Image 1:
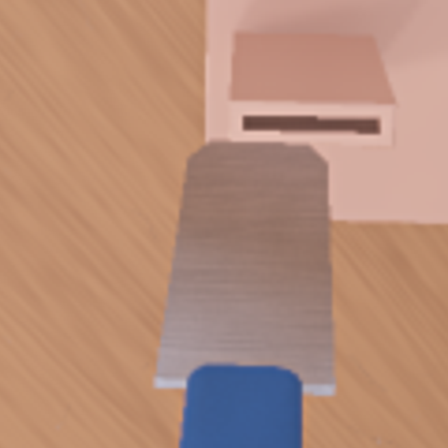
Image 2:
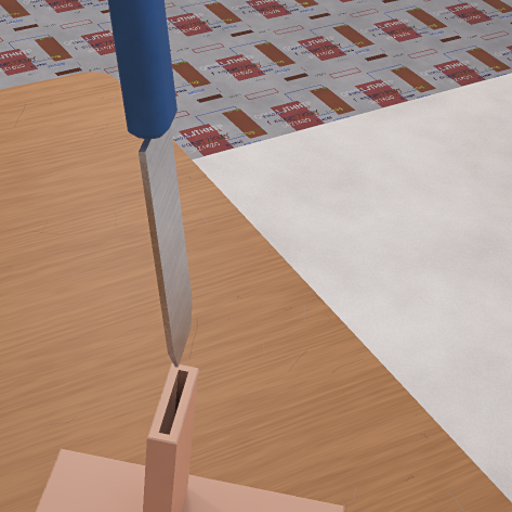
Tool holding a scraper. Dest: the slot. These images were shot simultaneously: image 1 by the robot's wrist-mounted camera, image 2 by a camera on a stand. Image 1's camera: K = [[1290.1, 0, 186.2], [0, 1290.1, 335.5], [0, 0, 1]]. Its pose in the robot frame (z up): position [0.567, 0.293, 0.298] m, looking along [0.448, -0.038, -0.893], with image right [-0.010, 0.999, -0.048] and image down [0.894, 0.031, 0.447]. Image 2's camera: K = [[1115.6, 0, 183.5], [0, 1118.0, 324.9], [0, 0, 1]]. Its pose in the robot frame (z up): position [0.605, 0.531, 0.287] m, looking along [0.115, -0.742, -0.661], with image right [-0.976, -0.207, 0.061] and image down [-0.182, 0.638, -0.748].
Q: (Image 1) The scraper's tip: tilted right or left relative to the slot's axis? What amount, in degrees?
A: Right, 2°

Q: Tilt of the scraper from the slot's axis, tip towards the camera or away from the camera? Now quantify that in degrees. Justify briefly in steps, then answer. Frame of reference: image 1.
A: If it were straight, the scraper would be seen about 18° from end-on
It's seen about 28° from end-on
Its tail end leans 28 - 18 = 10° away from the camera, so its tip points towards the camera
=> Towards, 10°

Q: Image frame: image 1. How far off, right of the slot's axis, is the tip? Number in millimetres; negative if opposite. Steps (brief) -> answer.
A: Tip at (258, 144), slot at (311, 124)
Gap along the axis ≈ 12.1 mm
Pushed straight in, it lands at (258, 124)
Its miss has a component of 53.2 px left
Scale that way ≈ 5.24 px/mm
Offset = 53.2 / 5.24 = 10.2 mm
=> -10.2
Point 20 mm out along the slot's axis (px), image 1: (316, 158)
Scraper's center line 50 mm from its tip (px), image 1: (249, 299)
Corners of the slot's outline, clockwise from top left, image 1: (243, 114), (381, 118), (380, 134), (242, 130)
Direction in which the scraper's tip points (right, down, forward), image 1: [0.07, -0.59, 0.80]
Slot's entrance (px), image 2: (174, 401)
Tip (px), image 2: (183, 347)
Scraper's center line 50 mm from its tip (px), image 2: (163, 199)
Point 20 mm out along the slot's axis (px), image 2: (178, 350)
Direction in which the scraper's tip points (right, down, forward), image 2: [0.10, 0.78, 0.61]
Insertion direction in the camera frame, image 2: [-0.06, 0.75, 0.66]
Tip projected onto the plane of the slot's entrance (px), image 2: (180, 377)
